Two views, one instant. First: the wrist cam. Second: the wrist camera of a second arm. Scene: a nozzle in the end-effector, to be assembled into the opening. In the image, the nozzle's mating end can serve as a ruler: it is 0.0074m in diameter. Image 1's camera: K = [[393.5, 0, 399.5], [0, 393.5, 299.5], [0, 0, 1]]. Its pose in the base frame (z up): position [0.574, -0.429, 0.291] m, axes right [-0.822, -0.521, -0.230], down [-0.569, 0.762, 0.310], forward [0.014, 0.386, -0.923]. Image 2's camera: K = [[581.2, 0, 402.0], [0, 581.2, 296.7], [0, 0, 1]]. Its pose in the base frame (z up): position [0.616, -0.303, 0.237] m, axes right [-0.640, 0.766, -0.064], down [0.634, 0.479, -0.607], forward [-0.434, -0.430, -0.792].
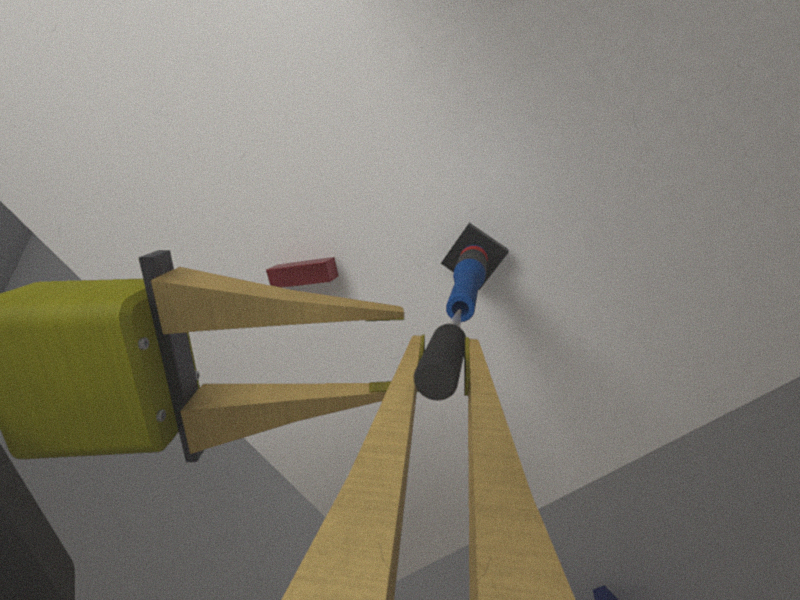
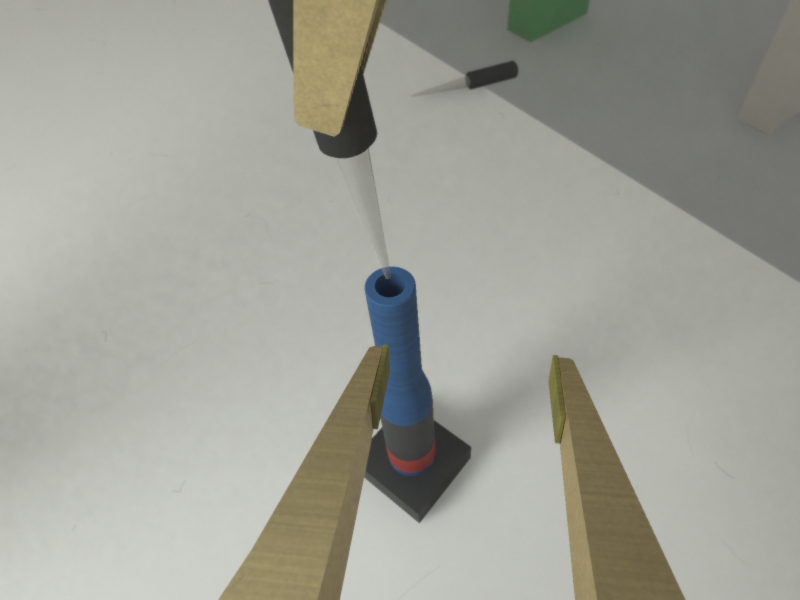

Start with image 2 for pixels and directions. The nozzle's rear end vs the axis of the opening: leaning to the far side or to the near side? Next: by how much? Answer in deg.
Far side, 1.6°
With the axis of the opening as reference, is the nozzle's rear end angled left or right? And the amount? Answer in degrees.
Left, 5.9°
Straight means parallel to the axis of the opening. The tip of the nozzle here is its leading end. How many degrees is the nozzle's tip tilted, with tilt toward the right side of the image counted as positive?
5.9°
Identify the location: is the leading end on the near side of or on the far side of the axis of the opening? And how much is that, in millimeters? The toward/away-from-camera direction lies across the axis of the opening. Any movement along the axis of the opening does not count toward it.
Far side, 0.1 mm
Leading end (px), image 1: [459, 311]
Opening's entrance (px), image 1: [460, 309]
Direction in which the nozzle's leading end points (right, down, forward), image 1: [0.23, -0.21, 0.95]
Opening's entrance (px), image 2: [389, 285]
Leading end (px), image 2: [388, 276]
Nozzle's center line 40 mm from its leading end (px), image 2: [350, 148]
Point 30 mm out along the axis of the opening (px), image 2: [378, 198]
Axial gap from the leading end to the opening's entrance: 3.3 mm
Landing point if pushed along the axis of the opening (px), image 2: [389, 285]
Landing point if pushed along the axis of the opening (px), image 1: [460, 308]
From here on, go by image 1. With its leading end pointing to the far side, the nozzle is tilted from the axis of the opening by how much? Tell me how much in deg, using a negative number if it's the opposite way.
6.0
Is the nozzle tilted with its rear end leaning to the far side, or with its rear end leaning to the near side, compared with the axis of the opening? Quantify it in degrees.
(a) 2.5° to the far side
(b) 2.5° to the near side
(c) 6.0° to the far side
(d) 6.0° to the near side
d
